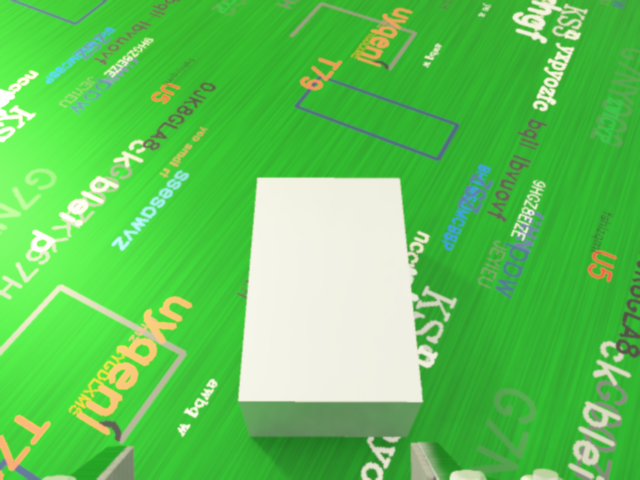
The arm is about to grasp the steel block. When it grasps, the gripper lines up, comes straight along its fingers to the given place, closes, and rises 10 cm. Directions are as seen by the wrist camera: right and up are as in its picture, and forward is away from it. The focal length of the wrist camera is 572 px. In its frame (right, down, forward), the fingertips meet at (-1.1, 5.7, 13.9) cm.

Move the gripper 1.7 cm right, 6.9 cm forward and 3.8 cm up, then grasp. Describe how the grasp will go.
It's held firmly, and lifts cleanly.
